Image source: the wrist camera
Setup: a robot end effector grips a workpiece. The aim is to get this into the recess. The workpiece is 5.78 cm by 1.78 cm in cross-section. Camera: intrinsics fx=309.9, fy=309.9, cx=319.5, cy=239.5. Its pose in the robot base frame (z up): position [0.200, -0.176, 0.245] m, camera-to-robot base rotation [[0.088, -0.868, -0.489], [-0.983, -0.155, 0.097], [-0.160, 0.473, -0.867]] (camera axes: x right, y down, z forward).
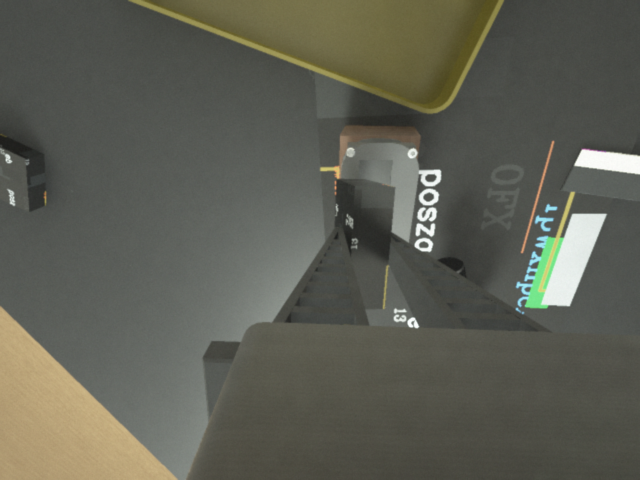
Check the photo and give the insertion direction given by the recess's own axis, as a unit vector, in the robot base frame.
[-0.01, 0.08, -1.00]
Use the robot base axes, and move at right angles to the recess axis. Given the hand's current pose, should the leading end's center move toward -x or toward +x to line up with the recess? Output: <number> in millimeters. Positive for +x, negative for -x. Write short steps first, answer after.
Move to the right ≈ 16.1 mm, along [0.23, -0.97, -0.08]
Move further from the camera ≈ -6.6 mm, along [-0.97, -0.23, -0.01]
x: 16.1 × 0.23 + -6.6 × -0.97 = 10.1 mm
So: 10.1
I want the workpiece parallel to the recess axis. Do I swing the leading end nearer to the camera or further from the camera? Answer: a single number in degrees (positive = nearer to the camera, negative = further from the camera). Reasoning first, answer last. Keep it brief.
Leading end at (348, 225)
50 mm back along its center line: (367, 246)
If it were straight, that would be at (348, 269)
The difference has a component of 19.3 px nearer to the camera
At about 1.76 px/mm, that's 19.3 / 1.76 = 11.0 mm
Its back end leans asin(11.0 / 50) = 13° that way, so its leading end points further from the camera
So: 13
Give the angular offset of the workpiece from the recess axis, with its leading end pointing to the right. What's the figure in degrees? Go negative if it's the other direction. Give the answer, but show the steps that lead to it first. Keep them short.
Leading end at (348, 225)
50 mm back along its center line: (367, 246)
If it were straight, that would be at (348, 269)
The difference has a component of 20.4 px to the right
At about 2.09 px/mm, that's 20.4 / 2.09 = 9.8 mm
Its back end leans asin(9.8 / 50) = 11° that way, so its leading end points to the left
So: -11
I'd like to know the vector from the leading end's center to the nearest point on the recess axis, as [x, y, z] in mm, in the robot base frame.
[10.1, -14.1, -1.2]
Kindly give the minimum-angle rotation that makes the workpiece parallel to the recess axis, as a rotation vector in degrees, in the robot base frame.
[-8, -15, -1]
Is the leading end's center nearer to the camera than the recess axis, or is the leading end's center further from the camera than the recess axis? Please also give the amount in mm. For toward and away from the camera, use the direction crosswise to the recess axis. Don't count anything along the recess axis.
Further, 6.6 mm
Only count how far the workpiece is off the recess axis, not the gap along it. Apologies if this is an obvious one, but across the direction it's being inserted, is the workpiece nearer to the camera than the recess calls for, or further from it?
further
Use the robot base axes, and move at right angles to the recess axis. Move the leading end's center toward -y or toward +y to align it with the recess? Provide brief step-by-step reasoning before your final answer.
Move to the right ≈ 16.1 mm, along [0.23, -0.97, -0.08]
Move further from the camera ≈ -6.6 mm, along [-0.97, -0.23, -0.01]
y: 16.1 × -0.97 + -6.6 × -0.23 = -14.1 mm
So: -y
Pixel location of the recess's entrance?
(372, 206)
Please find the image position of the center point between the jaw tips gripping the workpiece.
(360, 235)
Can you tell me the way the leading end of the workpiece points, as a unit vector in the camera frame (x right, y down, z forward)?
[-0.09, -0.25, 0.97]
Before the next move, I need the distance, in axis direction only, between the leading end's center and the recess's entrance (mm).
11.3 mm
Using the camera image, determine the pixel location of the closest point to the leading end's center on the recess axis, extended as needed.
(373, 213)
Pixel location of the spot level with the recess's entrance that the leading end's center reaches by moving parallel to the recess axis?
(348, 218)
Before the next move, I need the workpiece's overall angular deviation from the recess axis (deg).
17 deg
